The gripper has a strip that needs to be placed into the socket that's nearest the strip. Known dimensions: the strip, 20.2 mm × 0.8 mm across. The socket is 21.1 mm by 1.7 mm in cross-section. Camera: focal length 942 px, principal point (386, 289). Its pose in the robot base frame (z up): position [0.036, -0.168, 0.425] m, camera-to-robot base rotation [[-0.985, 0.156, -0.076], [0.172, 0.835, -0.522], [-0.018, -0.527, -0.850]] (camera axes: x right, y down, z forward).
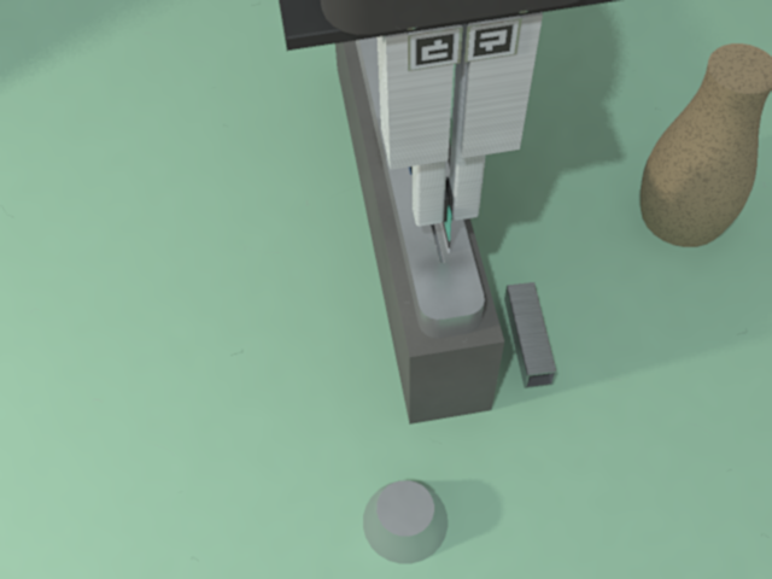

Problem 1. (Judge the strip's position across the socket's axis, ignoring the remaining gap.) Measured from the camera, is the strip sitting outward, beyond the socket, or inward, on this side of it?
Outward
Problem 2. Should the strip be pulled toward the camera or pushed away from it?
pulled
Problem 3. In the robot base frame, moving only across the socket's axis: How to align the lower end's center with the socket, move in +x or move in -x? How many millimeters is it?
+x, 4 mm
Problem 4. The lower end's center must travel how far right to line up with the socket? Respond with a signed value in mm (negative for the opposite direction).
-3
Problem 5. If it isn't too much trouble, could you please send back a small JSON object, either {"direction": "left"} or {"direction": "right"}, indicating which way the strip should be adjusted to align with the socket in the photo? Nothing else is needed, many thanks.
{"direction": "left"}
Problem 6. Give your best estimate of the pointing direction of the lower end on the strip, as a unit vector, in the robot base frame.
[-0.02, -0.07, -1.00]
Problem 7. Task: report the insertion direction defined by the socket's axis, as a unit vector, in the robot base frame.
[0.00, 0.00, -1.00]
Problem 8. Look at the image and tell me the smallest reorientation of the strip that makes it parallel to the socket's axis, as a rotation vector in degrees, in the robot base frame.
[4, -1, 0]
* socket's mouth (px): (437, 242)
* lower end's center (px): (444, 233)
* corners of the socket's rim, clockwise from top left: (430, 223), (434, 222), (443, 261), (440, 262)
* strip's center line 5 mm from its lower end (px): (444, 227)
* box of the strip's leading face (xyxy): [438, 214, 449, 253]
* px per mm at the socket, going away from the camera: 1.9
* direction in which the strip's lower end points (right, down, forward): [0.02, 0.46, 0.89]
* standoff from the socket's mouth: 1 mm
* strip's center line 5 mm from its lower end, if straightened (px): (444, 226)
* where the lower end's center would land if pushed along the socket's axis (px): (443, 234)
